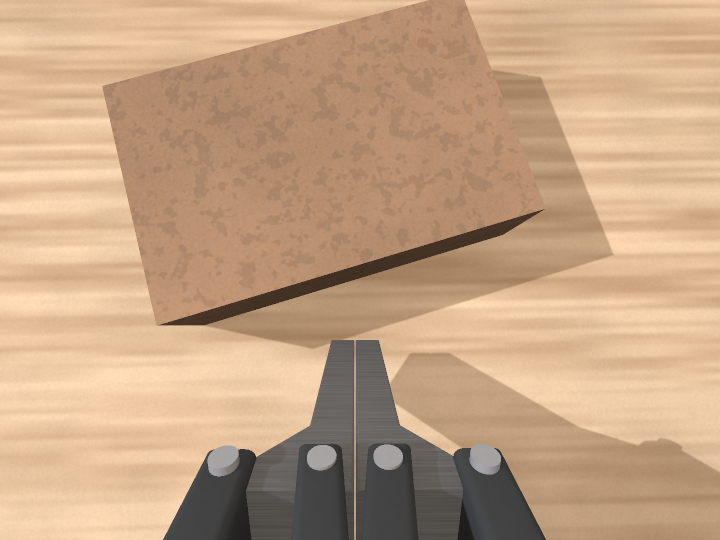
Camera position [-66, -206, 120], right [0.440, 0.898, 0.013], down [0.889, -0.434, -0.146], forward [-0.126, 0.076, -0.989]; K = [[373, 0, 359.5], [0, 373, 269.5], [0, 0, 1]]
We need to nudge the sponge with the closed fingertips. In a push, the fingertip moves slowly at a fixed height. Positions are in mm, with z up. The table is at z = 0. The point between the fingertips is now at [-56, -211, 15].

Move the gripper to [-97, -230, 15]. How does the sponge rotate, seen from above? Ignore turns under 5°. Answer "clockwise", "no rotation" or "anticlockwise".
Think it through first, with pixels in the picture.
The push goes from [355, 366] to [228, 262].
In the picture, it goes mostly left.
The center of mass is at [324, 168].
The push's line passes below the center of mass.
Pushing left, below the center of mass, turns it clockwise.
Answer: clockwise

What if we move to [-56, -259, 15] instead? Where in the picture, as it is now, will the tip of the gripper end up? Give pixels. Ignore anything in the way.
[188, 450]

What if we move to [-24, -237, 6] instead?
[319, 508]
